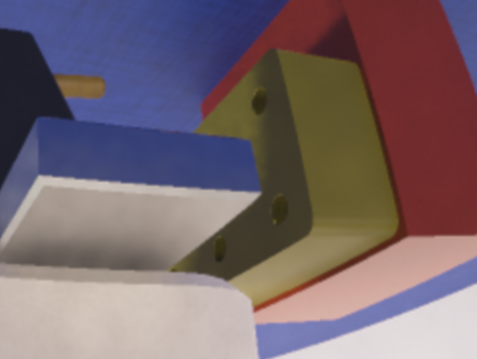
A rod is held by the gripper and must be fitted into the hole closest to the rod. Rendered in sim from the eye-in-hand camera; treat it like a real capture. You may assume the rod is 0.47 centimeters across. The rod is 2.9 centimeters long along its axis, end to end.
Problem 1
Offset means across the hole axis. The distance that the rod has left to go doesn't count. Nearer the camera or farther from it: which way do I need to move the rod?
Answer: Nearer the camera.
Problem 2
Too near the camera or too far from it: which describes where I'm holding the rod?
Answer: Too far from it.
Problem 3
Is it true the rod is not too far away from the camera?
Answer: No
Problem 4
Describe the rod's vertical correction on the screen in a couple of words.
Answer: Move it up
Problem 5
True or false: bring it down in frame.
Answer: False
